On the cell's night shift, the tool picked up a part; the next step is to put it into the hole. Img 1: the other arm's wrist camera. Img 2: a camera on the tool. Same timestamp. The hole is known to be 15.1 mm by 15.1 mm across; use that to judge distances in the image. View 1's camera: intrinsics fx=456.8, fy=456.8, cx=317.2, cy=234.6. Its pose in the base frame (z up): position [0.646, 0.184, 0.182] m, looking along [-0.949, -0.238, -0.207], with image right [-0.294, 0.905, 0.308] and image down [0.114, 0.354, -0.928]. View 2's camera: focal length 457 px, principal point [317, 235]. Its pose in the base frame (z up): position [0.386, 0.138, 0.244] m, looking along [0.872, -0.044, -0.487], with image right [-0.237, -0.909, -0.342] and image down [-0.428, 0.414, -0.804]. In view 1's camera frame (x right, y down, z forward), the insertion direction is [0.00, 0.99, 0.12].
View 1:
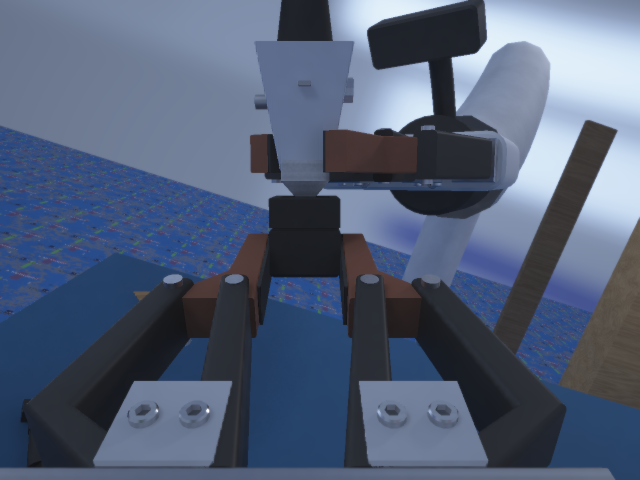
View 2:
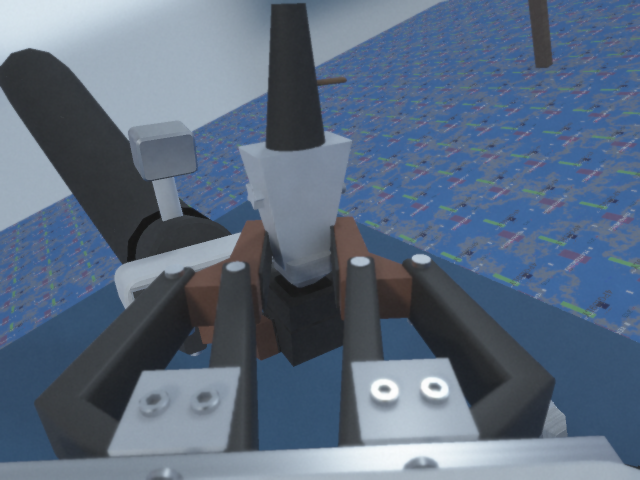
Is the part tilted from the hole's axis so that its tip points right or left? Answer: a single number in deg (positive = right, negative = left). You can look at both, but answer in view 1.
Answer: 0
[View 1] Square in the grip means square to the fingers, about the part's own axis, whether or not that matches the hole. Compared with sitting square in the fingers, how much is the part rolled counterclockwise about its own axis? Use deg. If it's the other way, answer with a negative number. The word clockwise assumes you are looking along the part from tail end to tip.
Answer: 29
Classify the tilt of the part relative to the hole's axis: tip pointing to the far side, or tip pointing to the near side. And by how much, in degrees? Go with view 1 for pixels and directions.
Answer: 0 degrees
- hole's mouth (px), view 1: [305, 196]
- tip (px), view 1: [305, 196]
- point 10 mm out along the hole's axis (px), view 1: [305, 164]
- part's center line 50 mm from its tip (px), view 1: [304, 30]
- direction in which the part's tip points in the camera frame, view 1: [0.00, 0.99, 0.12]
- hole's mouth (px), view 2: [303, 280]
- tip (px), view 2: [302, 280]
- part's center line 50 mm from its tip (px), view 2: [294, 125]
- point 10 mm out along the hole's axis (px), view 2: [301, 253]
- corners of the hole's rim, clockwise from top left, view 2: [271, 277], [311, 264], [335, 284], [293, 299]
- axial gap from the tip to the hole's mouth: 0.2 mm
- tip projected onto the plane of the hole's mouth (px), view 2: [302, 280]
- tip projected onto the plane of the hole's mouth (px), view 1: [305, 196]
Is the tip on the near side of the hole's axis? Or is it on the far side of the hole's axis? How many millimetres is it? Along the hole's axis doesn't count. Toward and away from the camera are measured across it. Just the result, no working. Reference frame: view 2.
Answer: 0.0 mm
